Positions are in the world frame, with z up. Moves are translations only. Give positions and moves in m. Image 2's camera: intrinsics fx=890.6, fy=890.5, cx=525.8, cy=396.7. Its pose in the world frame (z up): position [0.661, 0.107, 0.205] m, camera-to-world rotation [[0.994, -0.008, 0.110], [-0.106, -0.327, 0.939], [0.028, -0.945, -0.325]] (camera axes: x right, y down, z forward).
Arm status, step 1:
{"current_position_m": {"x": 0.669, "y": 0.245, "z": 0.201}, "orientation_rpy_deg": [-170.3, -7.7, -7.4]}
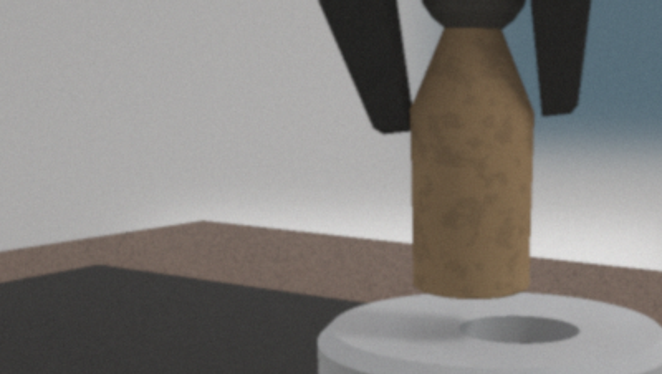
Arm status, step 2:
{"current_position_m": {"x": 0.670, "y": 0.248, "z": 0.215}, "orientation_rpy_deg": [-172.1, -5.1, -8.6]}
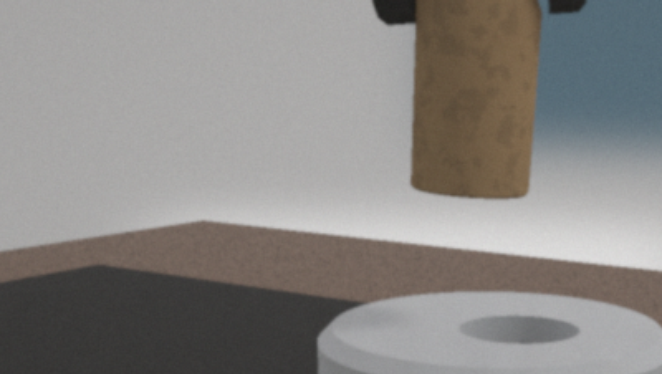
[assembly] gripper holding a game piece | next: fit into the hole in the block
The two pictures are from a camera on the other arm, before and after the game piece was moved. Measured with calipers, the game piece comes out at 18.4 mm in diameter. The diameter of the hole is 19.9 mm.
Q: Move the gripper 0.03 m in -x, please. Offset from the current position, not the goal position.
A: {"x": -0.030, "y": 0.000, "z": 0.000}
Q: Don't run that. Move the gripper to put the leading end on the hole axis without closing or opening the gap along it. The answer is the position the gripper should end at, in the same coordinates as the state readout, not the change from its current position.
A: {"x": 0.678, "y": 0.248, "z": 0.215}
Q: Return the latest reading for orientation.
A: [-172.1, -5.1, -8.6]
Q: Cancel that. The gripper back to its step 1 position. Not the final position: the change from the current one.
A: {"x": -0.001, "y": -0.003, "z": -0.014}
